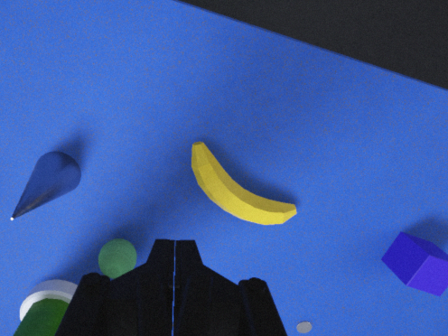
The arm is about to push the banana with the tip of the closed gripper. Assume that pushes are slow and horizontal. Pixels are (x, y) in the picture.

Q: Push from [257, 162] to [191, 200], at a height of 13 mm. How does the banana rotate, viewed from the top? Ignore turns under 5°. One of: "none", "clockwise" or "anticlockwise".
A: anticlockwise
